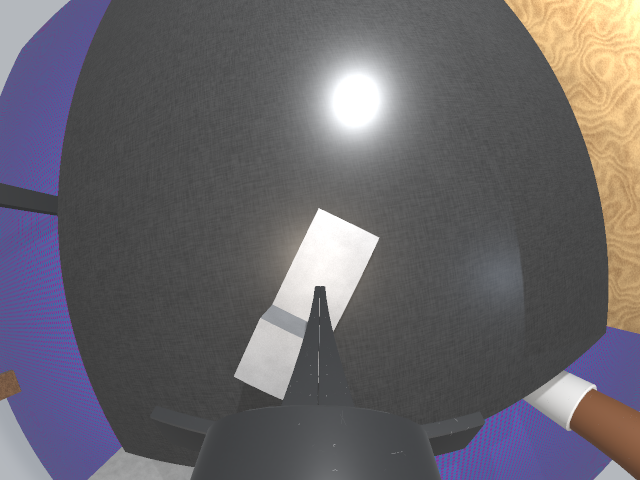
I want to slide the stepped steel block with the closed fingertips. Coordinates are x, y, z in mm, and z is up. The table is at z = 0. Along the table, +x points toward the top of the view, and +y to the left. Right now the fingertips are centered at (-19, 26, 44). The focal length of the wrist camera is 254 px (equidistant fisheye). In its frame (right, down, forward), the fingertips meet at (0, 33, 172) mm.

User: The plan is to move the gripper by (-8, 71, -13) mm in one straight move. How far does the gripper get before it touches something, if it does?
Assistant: All the way

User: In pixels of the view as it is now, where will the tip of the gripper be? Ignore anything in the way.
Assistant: (228, 293)

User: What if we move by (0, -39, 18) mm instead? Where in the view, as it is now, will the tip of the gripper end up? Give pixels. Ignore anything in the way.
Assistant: (381, 291)

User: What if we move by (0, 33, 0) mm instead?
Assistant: (271, 287)

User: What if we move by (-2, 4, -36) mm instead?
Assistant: (315, 284)
